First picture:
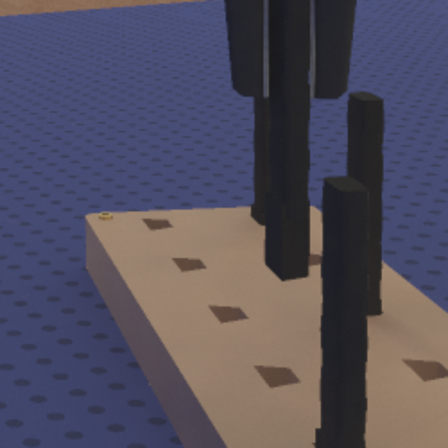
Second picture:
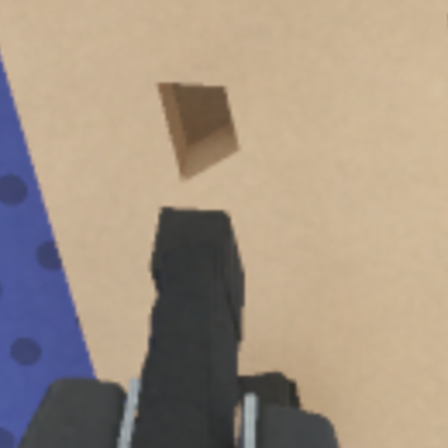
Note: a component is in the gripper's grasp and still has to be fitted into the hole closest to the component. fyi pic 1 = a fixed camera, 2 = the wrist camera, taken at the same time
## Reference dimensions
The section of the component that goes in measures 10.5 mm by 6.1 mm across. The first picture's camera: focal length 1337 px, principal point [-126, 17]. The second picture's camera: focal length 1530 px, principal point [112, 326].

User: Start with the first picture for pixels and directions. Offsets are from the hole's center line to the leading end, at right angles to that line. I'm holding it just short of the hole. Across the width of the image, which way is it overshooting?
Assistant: To the right.
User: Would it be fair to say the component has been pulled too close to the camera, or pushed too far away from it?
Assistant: pulled
